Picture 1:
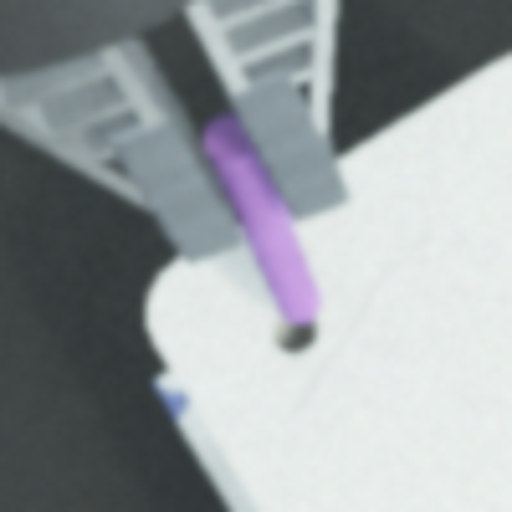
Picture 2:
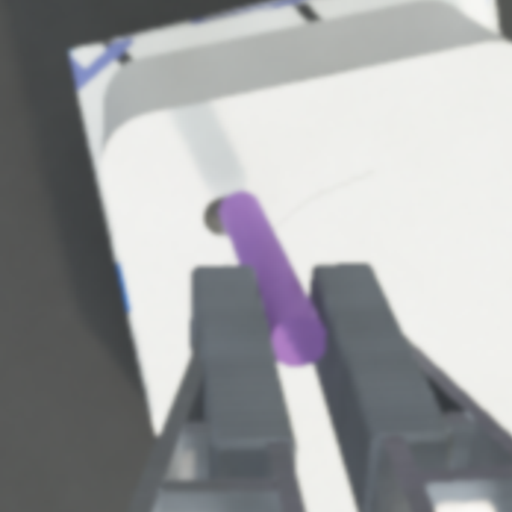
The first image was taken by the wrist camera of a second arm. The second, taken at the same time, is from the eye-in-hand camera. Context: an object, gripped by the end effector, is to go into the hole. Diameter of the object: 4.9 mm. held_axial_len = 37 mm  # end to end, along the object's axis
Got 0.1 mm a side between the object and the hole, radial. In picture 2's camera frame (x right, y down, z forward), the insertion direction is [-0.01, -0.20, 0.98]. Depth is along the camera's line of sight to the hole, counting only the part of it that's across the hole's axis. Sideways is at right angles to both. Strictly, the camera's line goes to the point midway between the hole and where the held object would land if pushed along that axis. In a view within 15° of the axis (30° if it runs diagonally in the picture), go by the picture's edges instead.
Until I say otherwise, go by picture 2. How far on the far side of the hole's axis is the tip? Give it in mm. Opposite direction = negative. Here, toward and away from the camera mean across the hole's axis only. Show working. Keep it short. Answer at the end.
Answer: Picture 2: tip at (241, 210), hole at (224, 216)
Picture 1: tip at (299, 301), hole at (295, 331)
Let g be the gap along the axis, d the offset away from picture 2's camera, and s the offset to the right in picture 2
s ≈ 2.1 mm
In picture 2 it looks -0.2 mm out along the axis: 0.36 g + 0.93 d - 0.02 s = -0.2
In picture 1 it looks 2.5 mm out along the axis: 0.4 g - 0.9 d + 0.13 s = 2.5
Solving: g = 2.8 mm, d = -1.2 mm
=> -1.2
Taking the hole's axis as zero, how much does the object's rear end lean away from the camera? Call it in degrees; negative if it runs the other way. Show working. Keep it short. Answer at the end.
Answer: If it were straight, the object would be seen about 21° from end-on
It's seen about 19° from end-on
Its rear end leans 21 - 19 = 2° toward the camera, so its tip points away from the camera
=> -2
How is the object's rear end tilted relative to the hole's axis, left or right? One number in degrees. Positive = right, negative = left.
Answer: 2
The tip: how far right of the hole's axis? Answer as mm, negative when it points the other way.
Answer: 2.1
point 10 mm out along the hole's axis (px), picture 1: (276, 296)
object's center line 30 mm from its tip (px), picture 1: (243, 172)
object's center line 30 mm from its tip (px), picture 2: (285, 311)
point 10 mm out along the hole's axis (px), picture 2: (232, 248)
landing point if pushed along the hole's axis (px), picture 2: (238, 202)
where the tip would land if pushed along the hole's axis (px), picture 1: (304, 311)
